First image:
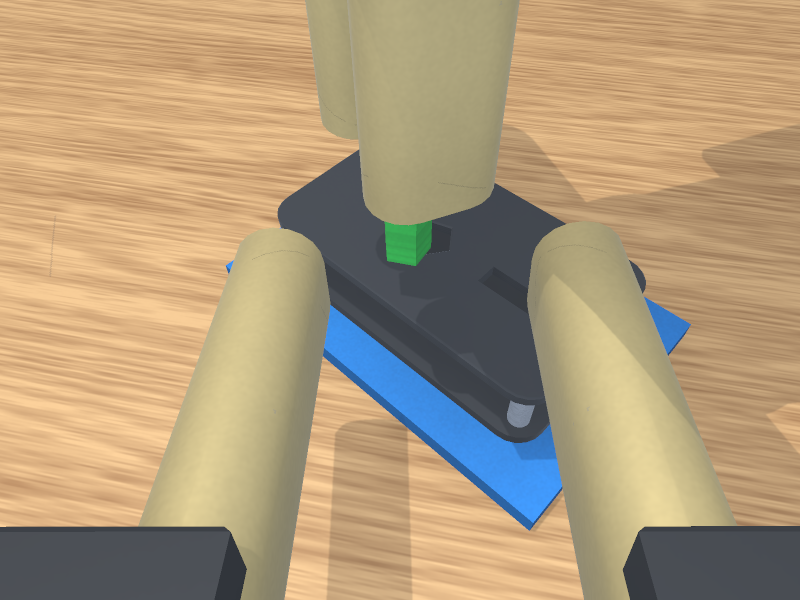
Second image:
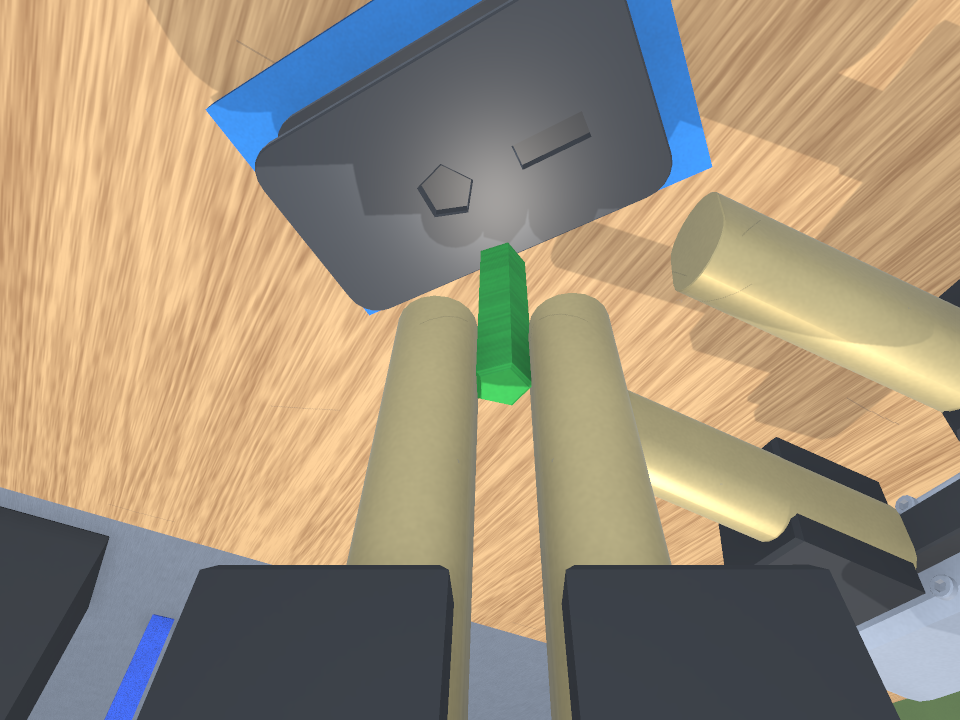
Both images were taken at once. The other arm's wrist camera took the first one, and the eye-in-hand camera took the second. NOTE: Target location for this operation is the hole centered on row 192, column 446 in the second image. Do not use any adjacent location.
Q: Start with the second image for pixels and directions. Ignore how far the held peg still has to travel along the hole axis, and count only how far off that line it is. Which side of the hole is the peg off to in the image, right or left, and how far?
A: Right, 12.2 mm
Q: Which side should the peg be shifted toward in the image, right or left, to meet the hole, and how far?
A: Left, 12.2 mm
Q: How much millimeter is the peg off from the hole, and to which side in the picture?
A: 12.2 mm to the right
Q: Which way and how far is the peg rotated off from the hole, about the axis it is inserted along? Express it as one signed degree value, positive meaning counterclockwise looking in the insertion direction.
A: -25°
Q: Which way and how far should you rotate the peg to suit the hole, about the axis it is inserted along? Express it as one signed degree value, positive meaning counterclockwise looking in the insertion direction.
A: +25°
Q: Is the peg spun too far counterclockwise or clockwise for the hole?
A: Clockwise
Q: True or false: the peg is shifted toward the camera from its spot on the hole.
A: False
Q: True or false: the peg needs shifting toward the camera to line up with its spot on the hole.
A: True
